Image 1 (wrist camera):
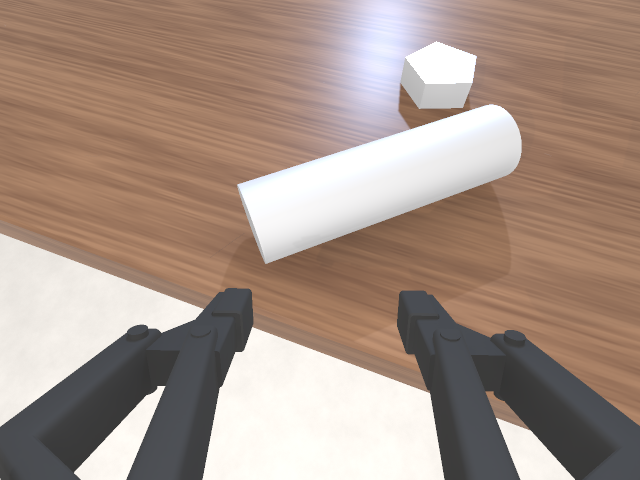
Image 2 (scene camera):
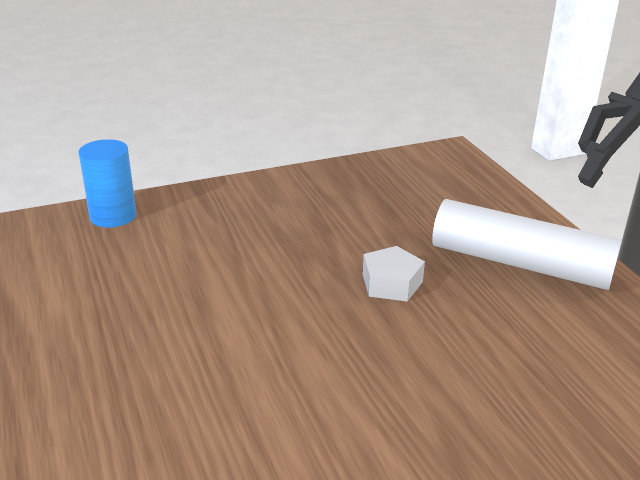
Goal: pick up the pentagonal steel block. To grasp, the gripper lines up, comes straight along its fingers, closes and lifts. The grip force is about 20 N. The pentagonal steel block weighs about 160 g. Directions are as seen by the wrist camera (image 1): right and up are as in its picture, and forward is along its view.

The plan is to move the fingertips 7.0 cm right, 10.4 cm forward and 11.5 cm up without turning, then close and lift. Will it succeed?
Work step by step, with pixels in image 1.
Open fingertips: (403, 80) and (480, 81)
Their height above the table: 1.1 cm
Way in: clear.
The fingers overlap it by 1.2 cm from their tips.
Width at the pads: 3.4 cm
Once gripped, the pads press on it about 20° from head-on.
Weight: about 160 g
Center of mass: (439, 76)
The pads can hold that.
Answer: Yes.

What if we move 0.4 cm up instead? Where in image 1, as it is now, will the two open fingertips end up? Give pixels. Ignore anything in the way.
(252, 292) and (397, 294)

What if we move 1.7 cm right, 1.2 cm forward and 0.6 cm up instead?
(308, 282) and (440, 284)
